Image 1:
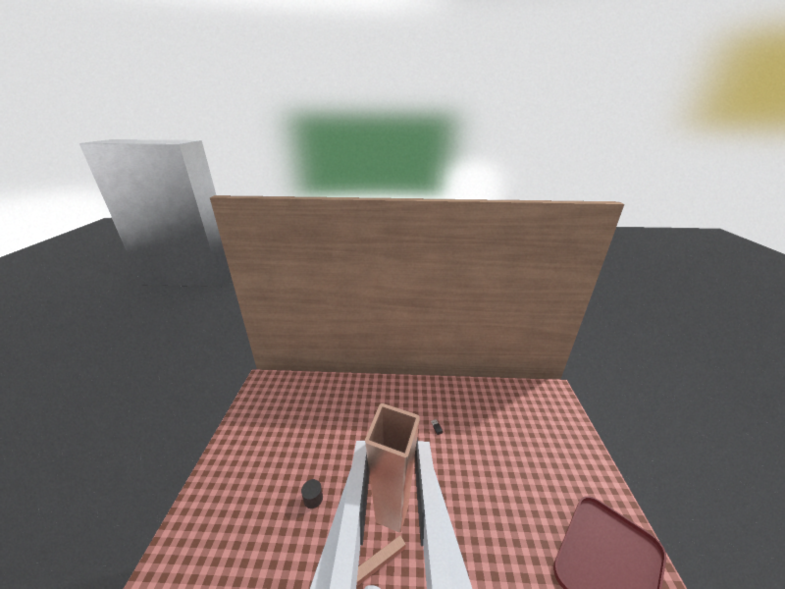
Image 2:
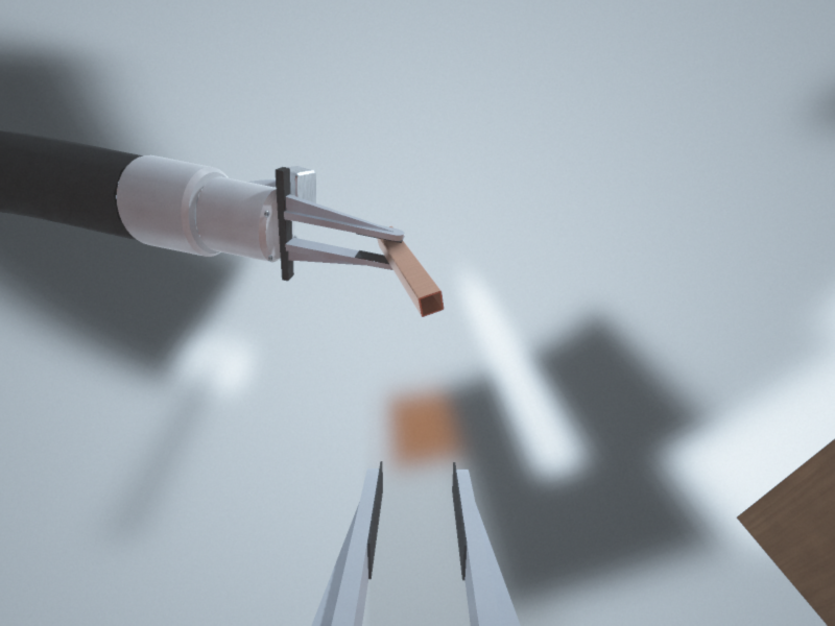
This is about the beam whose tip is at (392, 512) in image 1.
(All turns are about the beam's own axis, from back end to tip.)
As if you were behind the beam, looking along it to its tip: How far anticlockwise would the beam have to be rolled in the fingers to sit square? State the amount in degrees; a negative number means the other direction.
19
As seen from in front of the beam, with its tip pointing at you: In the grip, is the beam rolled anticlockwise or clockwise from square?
anticlockwise
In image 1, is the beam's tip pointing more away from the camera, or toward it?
away
